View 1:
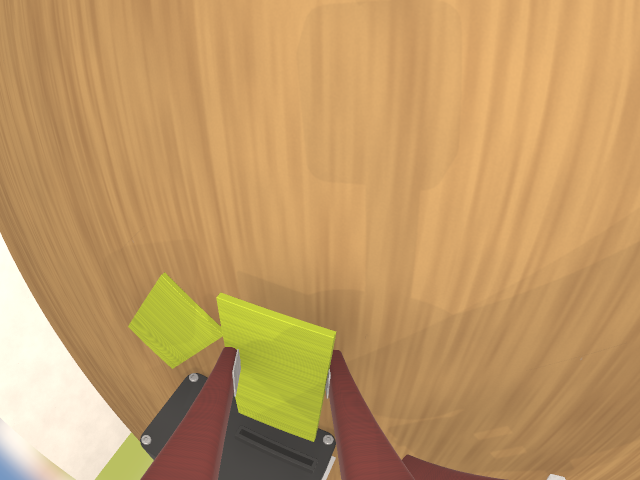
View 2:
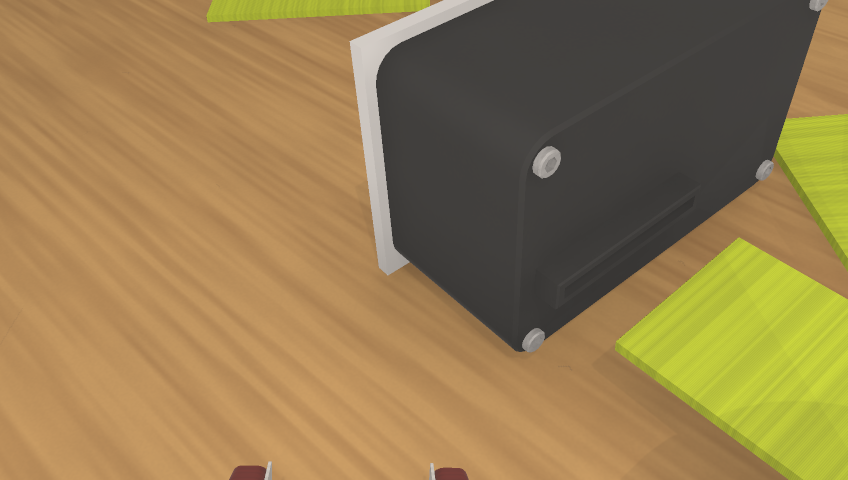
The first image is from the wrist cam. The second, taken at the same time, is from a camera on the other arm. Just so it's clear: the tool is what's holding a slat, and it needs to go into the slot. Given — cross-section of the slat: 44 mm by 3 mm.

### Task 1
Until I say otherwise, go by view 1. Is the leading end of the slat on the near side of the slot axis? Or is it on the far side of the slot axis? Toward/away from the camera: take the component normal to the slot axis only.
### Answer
far side
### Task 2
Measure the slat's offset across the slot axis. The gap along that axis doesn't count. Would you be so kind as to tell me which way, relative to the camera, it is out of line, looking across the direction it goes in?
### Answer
Away from the camera
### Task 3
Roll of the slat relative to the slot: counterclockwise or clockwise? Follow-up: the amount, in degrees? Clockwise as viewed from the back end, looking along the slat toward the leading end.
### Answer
counterclockwise, 2.8°
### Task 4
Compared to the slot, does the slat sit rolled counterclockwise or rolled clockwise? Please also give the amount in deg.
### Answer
counterclockwise, 2.8°
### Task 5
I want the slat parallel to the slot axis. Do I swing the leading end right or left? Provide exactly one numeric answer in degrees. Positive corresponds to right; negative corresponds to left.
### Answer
-0.6
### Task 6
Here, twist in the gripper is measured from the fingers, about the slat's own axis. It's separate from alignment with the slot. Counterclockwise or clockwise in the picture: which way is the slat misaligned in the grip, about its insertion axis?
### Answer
clockwise
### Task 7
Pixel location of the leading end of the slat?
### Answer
[276, 425]
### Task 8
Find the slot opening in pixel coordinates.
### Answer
[275, 447]
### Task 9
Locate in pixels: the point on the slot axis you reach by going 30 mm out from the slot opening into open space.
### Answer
[275, 427]
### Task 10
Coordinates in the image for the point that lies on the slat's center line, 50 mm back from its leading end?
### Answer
[274, 379]
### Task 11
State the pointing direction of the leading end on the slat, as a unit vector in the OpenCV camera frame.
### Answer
[-0.07, 0.79, 0.61]
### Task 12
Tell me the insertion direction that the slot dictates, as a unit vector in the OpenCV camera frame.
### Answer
[-0.08, 0.79, 0.61]
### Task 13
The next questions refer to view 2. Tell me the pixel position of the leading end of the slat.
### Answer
[679, 290]
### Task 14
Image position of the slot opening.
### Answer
[632, 244]
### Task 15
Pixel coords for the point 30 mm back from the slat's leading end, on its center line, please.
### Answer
[801, 370]
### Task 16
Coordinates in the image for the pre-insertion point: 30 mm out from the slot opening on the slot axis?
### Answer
[749, 320]
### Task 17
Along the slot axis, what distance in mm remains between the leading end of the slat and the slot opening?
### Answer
11.9 mm
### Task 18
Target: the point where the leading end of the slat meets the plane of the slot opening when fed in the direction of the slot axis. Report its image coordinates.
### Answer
[637, 263]
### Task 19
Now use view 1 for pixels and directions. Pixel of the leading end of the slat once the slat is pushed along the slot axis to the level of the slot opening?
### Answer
[276, 433]
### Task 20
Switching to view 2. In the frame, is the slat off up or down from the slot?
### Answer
down
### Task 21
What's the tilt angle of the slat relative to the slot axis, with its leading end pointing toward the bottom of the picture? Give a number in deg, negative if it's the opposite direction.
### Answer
+0.5
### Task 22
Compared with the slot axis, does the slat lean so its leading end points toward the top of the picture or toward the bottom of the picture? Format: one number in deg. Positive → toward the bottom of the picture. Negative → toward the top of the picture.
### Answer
+0.5
